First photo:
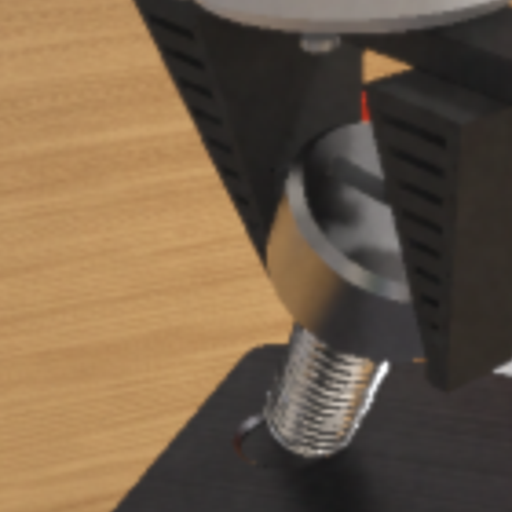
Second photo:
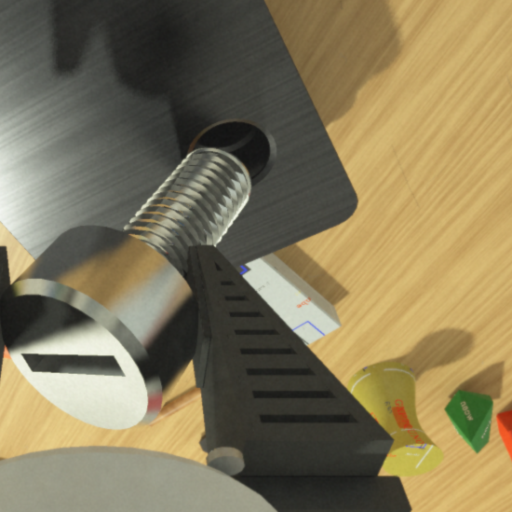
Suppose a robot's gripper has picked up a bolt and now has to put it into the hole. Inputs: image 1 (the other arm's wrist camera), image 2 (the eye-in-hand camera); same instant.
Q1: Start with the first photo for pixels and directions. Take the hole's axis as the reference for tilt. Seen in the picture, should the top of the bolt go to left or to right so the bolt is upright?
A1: left

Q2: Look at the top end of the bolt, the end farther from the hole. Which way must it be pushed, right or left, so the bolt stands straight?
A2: Left

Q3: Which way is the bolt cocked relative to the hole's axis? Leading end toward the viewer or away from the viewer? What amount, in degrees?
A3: 27° away

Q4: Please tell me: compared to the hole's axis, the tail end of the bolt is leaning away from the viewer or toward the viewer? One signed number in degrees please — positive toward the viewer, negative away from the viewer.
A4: 27

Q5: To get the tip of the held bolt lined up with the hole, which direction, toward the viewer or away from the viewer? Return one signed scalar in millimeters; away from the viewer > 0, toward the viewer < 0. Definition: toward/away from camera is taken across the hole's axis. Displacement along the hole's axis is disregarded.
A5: 1.7

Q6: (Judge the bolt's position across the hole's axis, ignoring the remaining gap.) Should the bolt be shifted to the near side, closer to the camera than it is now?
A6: No

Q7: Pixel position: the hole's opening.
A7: (288, 437)

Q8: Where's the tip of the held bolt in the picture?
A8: (308, 419)

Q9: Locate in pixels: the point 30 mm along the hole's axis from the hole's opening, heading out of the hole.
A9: (269, 314)

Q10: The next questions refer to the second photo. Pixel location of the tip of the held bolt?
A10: (217, 178)

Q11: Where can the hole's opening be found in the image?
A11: (231, 157)

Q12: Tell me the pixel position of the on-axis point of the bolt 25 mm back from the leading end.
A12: (176, 230)

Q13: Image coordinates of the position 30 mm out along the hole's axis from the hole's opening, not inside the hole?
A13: (252, 229)

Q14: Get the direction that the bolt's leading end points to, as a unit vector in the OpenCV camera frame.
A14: [0.52, -0.52, 0.68]

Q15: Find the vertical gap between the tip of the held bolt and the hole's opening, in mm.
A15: 4.9

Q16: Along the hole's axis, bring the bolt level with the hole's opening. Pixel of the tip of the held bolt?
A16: (215, 167)

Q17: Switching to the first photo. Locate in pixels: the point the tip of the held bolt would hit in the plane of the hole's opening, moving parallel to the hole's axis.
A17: (311, 438)

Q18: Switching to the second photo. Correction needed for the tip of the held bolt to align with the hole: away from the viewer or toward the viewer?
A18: Toward
